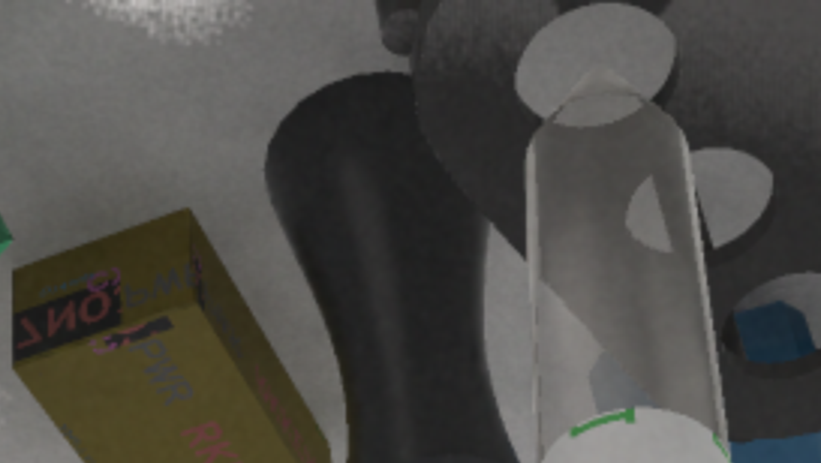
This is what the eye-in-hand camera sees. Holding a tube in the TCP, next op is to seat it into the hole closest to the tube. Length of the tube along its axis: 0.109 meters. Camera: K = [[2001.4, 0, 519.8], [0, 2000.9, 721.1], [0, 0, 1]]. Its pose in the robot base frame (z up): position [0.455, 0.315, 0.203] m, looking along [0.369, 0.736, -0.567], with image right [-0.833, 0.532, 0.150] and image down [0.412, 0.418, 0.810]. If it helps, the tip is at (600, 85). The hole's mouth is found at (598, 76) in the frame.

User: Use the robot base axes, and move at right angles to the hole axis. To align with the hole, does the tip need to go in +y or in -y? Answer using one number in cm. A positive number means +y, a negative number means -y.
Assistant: 0.0
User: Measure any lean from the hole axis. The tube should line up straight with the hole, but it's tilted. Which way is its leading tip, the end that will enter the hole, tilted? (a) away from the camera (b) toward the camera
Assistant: a
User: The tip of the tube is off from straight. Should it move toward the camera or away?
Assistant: toward
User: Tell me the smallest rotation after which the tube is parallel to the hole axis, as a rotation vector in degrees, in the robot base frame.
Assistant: [-9, -3, 0]
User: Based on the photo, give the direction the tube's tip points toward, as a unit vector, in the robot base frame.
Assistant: [-0.05, 0.15, -0.99]
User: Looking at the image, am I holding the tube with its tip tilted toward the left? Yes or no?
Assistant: No
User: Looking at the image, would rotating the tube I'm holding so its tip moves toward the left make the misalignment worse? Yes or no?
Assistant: No
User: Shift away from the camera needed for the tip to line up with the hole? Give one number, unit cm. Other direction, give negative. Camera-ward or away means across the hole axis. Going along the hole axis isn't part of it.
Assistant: 0.0
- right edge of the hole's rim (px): (679, 50)
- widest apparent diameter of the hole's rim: 169 px
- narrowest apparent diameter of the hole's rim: 136 px
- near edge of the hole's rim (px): (579, 7)
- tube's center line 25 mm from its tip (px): (614, 248)
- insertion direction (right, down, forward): [-0.15, -0.81, 0.57]
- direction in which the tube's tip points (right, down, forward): [-0.02, -0.76, 0.65]
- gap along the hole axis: 0.2 cm
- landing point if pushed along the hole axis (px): (596, 72)
